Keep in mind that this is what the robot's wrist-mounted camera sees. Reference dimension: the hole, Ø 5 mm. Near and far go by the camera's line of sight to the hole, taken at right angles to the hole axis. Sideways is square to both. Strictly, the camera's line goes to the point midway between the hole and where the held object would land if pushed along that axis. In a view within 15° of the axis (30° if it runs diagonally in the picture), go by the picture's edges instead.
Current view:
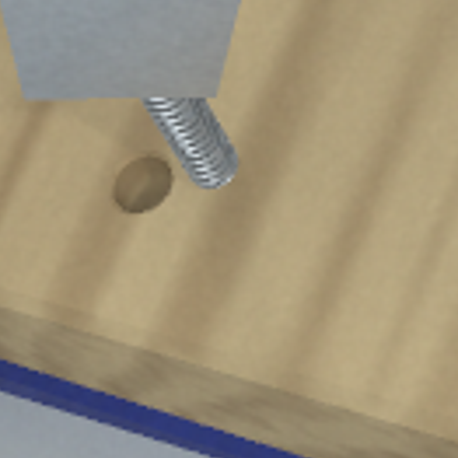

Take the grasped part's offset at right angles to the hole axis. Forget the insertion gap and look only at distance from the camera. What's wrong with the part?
Too close to the camera.

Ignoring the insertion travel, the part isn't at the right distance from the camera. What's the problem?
It's too close to the camera.
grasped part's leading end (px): [215, 168]
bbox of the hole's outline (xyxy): [111, 154, 170, 210]
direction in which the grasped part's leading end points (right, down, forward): [0.39, 0.38, 0.84]
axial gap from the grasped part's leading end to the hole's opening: 0.8 mm
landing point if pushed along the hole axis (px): [218, 174]
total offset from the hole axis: 6.4 mm
